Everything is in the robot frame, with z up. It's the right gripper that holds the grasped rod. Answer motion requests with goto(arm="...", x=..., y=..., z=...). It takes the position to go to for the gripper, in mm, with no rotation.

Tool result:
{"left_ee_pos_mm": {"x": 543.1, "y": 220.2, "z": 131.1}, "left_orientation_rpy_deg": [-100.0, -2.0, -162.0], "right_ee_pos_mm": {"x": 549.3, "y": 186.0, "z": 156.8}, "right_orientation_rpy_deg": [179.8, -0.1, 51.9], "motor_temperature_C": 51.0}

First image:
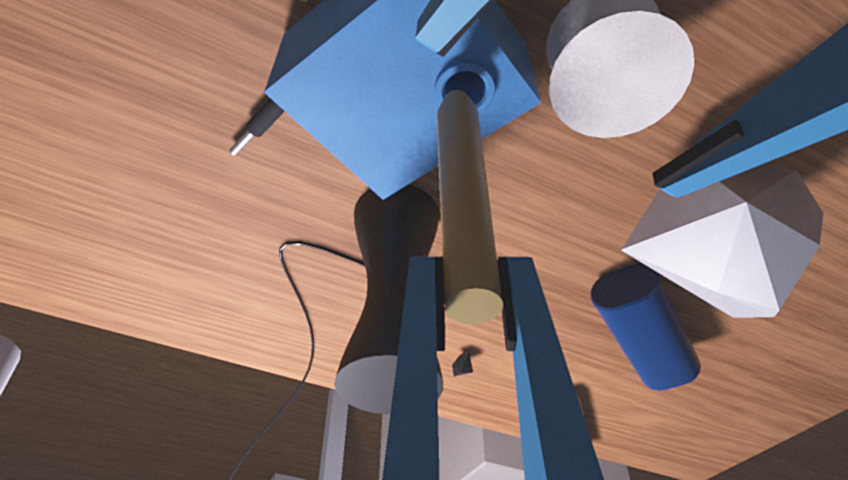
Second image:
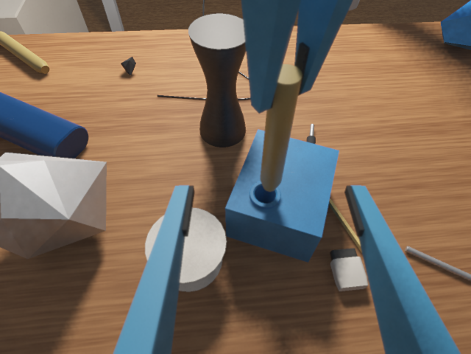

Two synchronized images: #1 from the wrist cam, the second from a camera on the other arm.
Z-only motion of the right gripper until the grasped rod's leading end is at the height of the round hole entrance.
goto(arm="right", x=549.3, y=186.0, z=150.8)
